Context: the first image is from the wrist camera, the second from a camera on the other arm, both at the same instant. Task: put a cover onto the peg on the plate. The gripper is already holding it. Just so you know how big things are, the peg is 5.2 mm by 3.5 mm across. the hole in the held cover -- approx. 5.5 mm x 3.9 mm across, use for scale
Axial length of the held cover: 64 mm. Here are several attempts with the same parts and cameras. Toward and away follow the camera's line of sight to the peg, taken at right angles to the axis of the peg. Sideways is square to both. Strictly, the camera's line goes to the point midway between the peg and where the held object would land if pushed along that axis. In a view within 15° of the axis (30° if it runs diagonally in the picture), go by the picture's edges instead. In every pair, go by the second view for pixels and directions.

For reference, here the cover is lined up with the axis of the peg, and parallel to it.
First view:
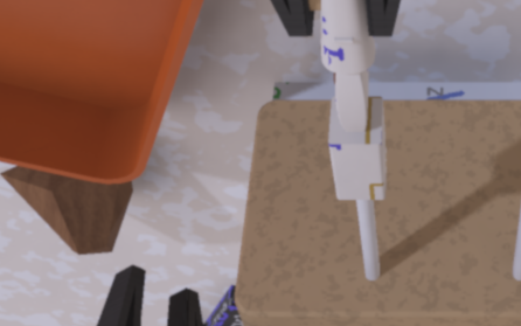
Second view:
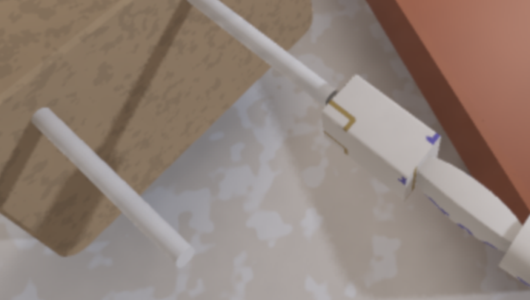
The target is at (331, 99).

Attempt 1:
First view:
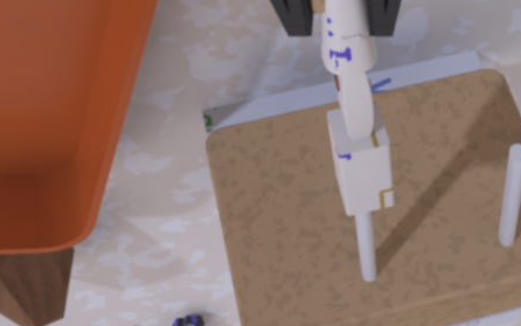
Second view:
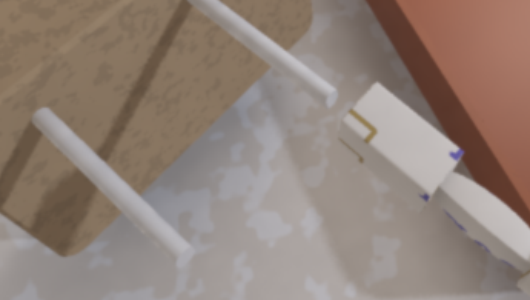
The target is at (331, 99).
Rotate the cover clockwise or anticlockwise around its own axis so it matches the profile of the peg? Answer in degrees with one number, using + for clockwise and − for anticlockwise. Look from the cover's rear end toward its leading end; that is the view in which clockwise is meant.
-1
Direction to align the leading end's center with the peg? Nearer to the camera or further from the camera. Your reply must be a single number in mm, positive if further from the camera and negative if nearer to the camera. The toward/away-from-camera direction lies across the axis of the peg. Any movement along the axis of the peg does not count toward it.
3.9
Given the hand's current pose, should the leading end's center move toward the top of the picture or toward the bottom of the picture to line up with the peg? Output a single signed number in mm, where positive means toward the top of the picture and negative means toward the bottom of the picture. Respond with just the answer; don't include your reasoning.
-0.9
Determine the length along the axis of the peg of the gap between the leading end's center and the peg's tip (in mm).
6.8

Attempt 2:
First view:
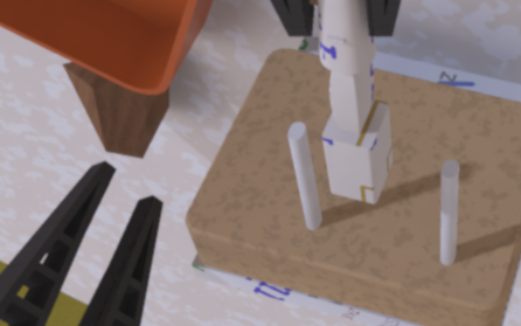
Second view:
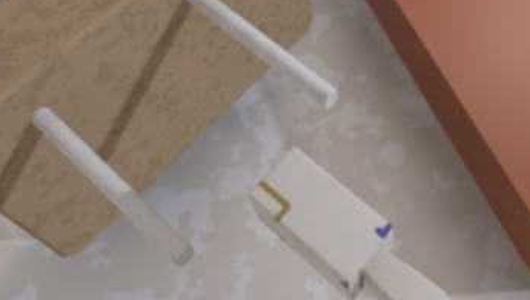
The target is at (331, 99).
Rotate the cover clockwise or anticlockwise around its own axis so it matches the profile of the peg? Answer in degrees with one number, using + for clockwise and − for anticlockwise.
0
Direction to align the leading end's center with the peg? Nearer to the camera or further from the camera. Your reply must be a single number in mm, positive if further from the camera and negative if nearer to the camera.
17.0
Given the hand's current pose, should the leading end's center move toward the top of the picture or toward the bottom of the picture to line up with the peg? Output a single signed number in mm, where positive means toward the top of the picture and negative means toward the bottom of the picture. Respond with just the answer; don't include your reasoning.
16.9
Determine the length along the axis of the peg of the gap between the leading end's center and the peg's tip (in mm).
7.1

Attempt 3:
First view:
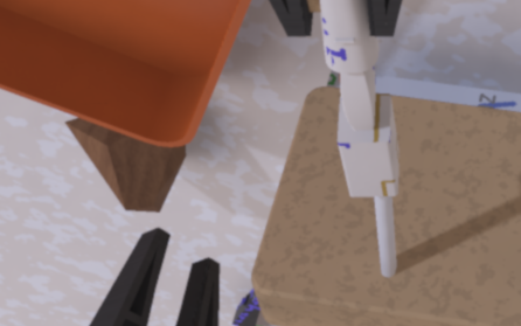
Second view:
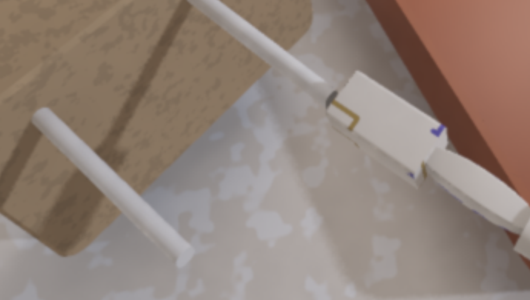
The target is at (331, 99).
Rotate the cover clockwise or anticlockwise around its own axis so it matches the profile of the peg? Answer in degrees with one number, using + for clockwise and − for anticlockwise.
10
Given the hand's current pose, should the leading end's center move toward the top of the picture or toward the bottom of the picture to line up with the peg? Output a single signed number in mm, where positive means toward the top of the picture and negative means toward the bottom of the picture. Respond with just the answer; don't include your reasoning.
-1.4
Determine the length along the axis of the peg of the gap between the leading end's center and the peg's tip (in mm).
2.5
